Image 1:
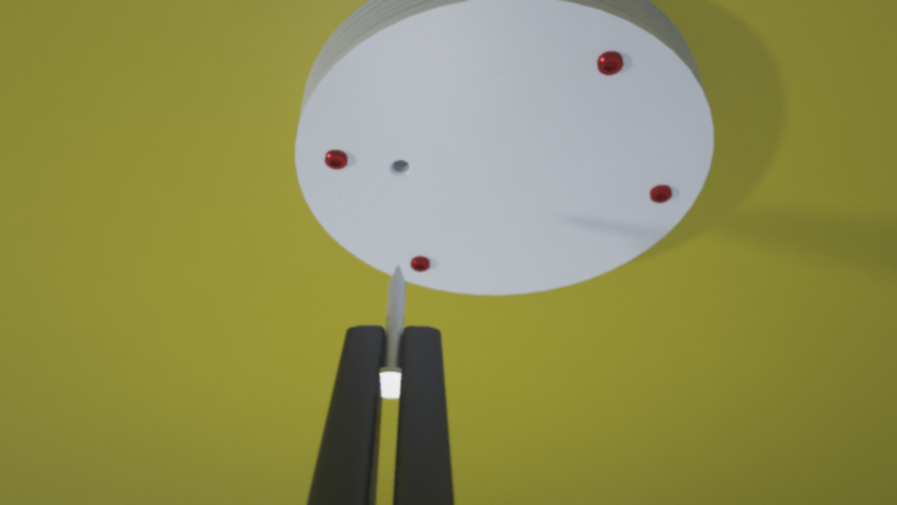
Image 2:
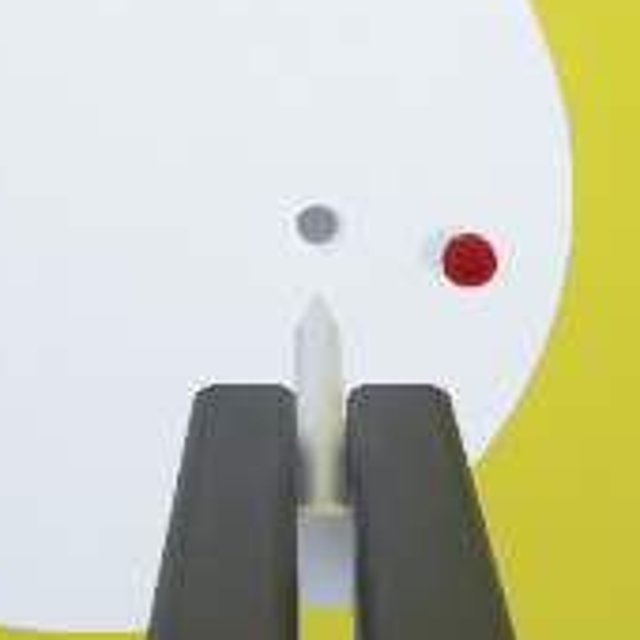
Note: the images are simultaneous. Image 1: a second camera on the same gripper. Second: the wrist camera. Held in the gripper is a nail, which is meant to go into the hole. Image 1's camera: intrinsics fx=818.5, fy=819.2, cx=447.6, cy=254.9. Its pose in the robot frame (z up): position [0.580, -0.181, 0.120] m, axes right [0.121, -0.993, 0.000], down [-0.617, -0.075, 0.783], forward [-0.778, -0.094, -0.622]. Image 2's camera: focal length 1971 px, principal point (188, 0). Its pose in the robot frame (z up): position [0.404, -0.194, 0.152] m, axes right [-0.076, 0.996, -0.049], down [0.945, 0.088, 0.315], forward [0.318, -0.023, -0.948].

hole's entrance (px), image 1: (400, 168)
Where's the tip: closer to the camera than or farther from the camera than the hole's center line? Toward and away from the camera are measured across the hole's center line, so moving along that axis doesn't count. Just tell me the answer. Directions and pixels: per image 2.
closer
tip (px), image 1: (398, 265)
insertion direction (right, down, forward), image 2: [0.05, -0.31, 0.95]
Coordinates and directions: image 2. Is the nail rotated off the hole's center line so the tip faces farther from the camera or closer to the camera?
closer
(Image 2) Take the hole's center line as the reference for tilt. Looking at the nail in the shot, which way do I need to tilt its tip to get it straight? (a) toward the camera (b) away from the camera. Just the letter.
b
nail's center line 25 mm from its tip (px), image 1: (391, 379)
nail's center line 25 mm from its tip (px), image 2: (324, 546)
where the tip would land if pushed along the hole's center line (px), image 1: (402, 183)
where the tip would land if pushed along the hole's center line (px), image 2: (314, 177)
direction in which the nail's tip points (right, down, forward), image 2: [0.04, -0.43, 0.90]
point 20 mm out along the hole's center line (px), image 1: (396, 250)
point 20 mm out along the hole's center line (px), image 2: (320, 351)
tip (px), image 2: (317, 295)
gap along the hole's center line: 20.0 mm
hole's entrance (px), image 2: (316, 228)
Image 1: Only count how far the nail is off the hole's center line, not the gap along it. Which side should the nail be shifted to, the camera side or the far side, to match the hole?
The camera side, 4.3 mm.
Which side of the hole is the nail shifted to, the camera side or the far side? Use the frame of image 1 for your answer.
The far side, 4.3 mm.
